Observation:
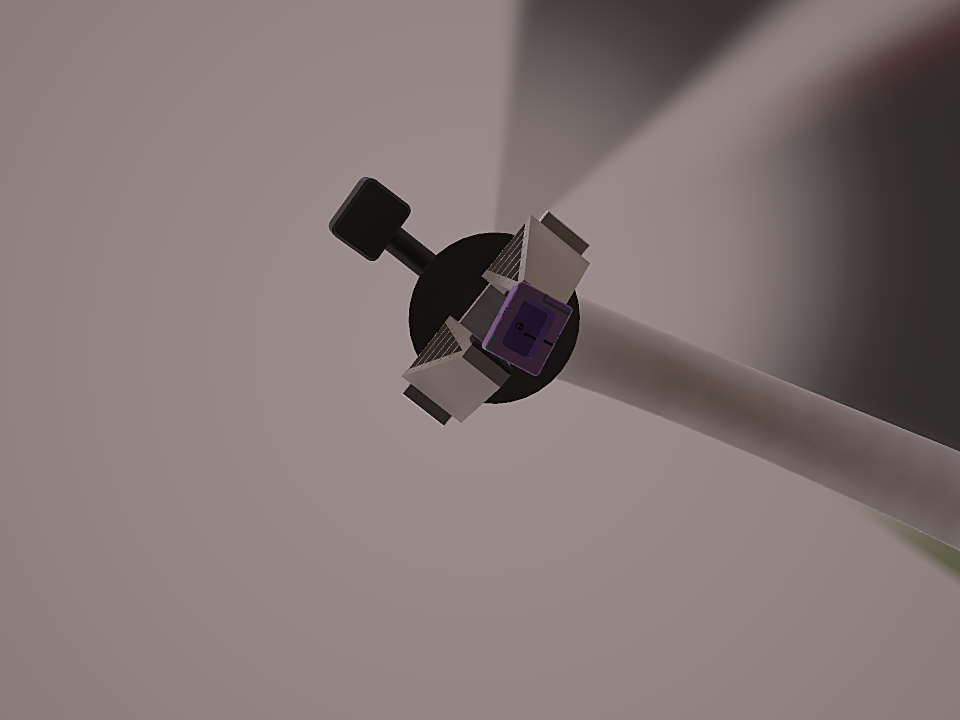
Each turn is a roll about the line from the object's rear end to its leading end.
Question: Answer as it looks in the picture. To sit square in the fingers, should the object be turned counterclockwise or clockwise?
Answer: clockwise
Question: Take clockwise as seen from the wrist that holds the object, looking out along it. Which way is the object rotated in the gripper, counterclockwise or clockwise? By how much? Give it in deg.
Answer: clockwise, 11 degrees
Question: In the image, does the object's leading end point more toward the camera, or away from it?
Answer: toward
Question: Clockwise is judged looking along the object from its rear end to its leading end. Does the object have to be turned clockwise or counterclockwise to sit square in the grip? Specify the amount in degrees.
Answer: counterclockwise, 11 degrees
